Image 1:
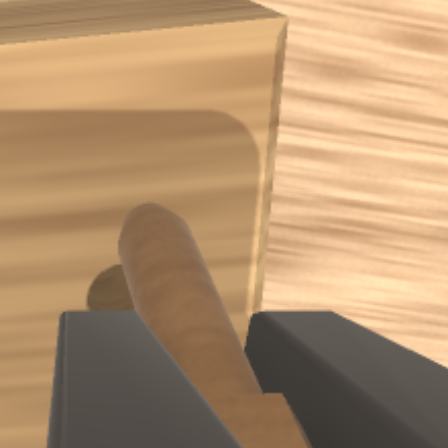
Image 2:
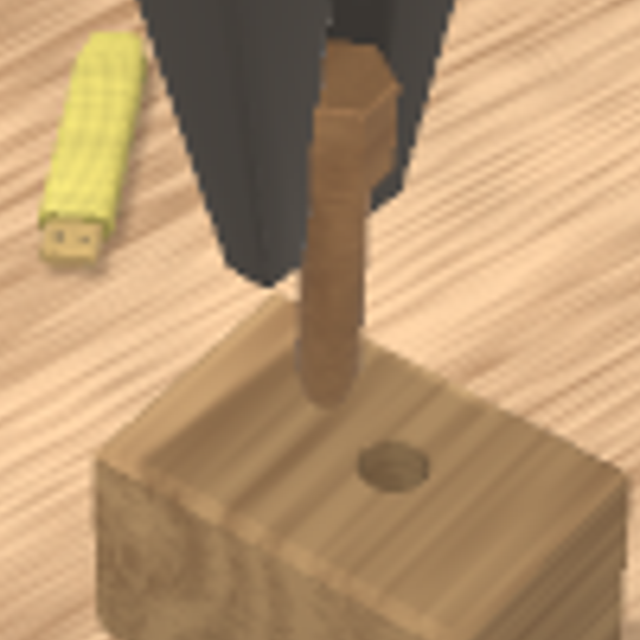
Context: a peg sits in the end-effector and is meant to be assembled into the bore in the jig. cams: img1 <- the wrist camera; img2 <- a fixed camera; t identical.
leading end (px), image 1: [147, 225]
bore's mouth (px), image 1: [123, 297]
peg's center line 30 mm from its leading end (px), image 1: [199, 366]
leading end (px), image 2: [326, 390]
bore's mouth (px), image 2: [393, 465]
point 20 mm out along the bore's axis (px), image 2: [396, 347]
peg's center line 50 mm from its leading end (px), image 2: [340, 120]
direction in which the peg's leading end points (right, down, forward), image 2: [-0.01, 0.68, 0.73]
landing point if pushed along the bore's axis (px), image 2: [326, 420]
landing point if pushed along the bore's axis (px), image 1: [137, 210]
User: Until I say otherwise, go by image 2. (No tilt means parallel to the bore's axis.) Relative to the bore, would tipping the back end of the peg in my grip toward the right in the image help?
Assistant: No
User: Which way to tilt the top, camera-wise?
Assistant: Away from the camera.
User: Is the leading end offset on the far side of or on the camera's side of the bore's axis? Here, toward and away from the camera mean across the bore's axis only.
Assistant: far side
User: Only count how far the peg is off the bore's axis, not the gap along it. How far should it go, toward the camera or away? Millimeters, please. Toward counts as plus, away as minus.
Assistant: +7.8 mm
